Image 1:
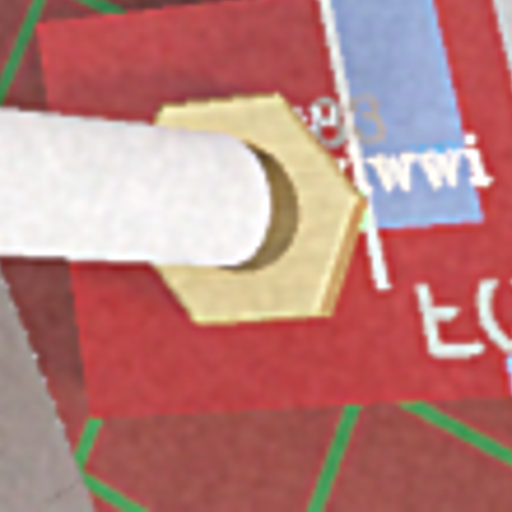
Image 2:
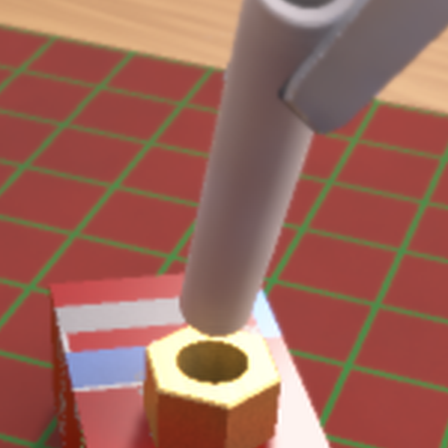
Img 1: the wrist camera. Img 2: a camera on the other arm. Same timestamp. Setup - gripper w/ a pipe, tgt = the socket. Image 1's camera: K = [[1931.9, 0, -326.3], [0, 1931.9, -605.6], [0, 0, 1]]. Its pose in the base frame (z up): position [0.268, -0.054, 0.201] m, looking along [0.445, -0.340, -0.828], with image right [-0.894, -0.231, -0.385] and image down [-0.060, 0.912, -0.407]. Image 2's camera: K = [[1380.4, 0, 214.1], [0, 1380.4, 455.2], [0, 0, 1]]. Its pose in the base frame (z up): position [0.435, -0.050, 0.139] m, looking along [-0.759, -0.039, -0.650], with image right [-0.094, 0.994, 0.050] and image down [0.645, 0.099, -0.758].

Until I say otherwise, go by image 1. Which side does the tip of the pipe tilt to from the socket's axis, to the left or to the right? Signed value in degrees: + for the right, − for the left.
32
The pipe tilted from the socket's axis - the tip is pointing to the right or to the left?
Right
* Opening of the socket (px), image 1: x=235, y=205
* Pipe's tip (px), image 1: x=218, y=198
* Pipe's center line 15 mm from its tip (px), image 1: x=77, y=186
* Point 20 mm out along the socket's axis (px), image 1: x=194, y=188
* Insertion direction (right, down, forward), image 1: [0.38, 0.41, 0.83]
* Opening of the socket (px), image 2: x=212, y=361
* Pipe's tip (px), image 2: x=216, y=303
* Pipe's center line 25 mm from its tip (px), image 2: x=242, y=208
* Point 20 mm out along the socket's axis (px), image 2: x=220, y=227
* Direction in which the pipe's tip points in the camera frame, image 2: [-0.11, 0.31, 0.95]
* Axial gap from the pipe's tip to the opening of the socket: 9.0 mm
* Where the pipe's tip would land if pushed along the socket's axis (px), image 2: x=212, y=361
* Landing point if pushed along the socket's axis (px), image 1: x=235, y=205
